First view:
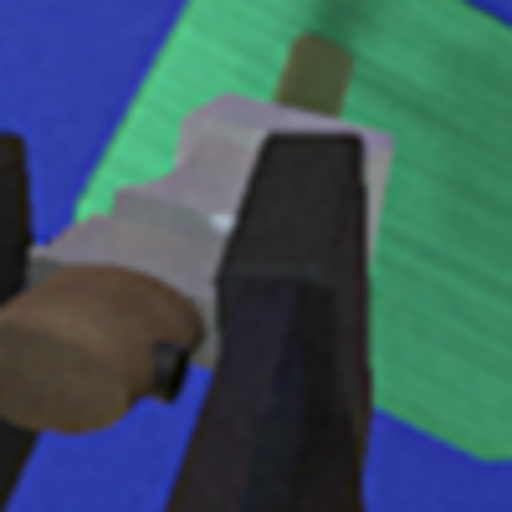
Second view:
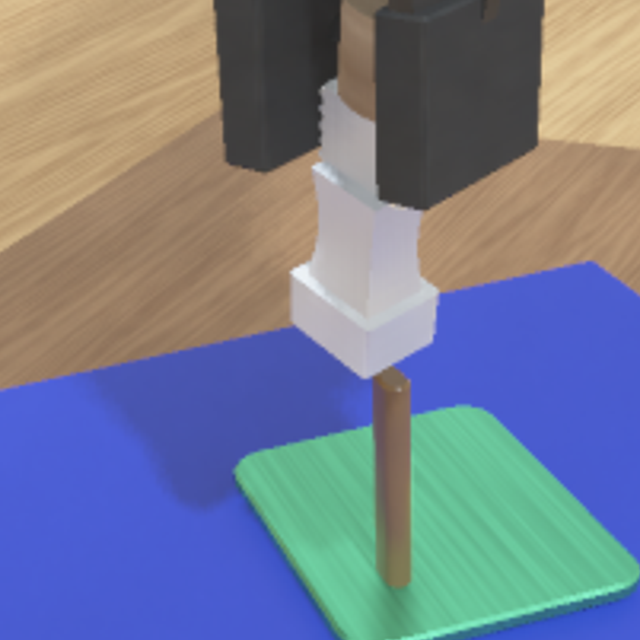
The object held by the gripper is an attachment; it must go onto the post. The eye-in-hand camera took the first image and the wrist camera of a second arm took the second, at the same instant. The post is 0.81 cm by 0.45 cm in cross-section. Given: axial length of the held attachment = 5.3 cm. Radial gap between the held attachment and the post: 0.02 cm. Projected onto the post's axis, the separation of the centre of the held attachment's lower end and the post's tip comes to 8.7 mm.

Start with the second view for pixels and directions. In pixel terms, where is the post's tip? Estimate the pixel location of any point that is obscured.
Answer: (391, 375)

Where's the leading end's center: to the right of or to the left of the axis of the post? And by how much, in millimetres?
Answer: left, 4.4 mm

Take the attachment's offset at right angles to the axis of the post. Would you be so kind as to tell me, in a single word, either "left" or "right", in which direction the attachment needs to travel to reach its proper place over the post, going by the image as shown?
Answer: right

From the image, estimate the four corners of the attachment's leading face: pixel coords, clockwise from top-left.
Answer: (288, 320), (358, 283), (436, 341), (364, 381)

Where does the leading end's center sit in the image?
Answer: (361, 330)

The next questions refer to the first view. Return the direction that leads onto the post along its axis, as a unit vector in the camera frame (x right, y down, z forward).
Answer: [-0.02, -0.30, 0.95]

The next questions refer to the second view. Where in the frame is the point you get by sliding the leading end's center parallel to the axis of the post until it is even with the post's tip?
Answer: (362, 382)

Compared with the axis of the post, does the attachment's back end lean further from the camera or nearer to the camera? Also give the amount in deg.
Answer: nearer, 14.3 degrees

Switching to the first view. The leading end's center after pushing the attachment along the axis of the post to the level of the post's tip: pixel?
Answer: (304, 145)

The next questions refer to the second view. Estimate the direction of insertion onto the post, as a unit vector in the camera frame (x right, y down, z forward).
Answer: [0.11, 0.82, 0.57]

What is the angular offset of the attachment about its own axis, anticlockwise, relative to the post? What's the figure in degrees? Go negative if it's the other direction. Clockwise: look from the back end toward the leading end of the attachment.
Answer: 19.2

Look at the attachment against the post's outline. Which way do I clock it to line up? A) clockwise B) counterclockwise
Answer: A

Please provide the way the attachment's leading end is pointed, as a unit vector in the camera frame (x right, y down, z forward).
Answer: [0.07, 0.65, 0.76]

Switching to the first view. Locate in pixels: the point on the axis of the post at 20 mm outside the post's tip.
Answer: (255, 275)

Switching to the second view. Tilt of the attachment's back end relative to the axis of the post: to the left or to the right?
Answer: right

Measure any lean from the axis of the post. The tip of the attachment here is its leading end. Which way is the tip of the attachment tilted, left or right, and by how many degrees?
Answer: Left, 4.0 degrees

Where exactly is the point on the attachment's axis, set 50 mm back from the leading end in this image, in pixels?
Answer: (381, 24)

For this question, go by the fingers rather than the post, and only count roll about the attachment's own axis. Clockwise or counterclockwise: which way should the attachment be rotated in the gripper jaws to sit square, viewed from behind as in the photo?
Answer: Counterclockwise

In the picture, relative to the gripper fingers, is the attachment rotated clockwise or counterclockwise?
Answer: It's rotated clockwise.

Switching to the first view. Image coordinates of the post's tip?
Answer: (282, 184)

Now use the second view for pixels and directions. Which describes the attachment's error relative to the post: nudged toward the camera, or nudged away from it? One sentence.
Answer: It's nudged toward the camera.

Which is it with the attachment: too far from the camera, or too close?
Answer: Too close to the camera, 1.8 mm.

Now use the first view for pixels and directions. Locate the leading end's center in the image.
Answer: (294, 181)

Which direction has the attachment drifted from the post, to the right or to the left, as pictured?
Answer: It has drifted to the right.

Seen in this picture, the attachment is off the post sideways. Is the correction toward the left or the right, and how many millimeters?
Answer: Toward the left, 1.0 mm

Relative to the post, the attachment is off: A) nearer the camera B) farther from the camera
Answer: A

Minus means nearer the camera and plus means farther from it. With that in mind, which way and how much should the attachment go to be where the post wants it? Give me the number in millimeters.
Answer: +4.7 mm
